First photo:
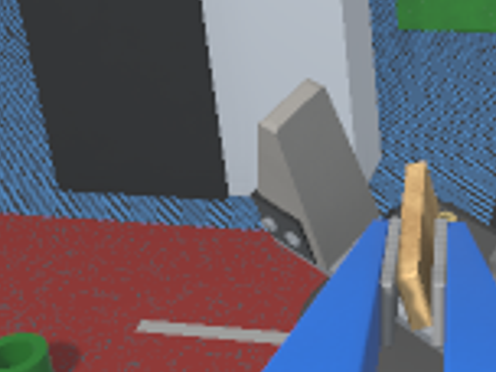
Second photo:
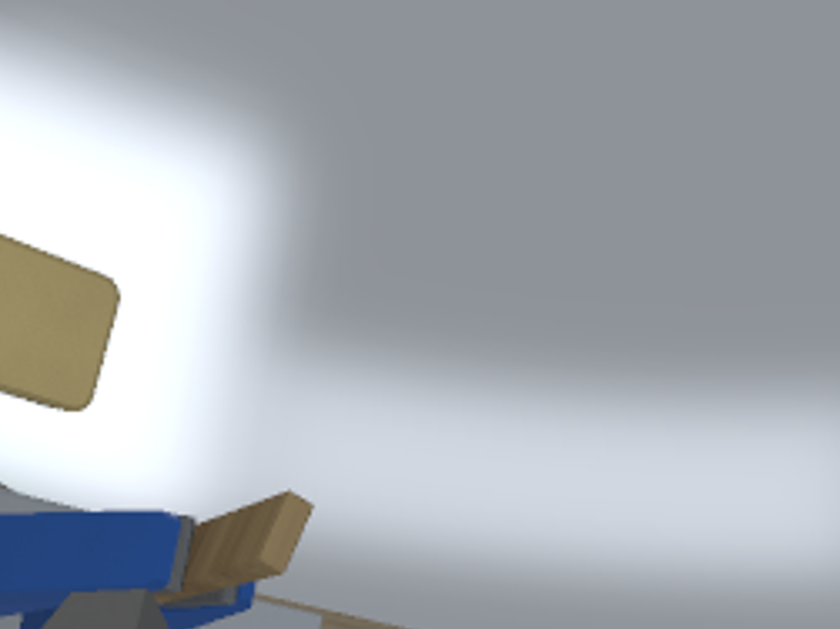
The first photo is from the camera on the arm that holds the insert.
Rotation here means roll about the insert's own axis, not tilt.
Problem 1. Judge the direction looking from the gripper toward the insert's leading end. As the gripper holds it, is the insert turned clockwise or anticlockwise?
anticlockwise
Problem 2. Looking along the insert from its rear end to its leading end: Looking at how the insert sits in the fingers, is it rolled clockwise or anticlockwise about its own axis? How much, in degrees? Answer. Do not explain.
anticlockwise, 15°
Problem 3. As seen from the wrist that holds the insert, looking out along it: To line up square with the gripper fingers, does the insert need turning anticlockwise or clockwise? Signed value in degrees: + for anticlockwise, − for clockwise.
-15
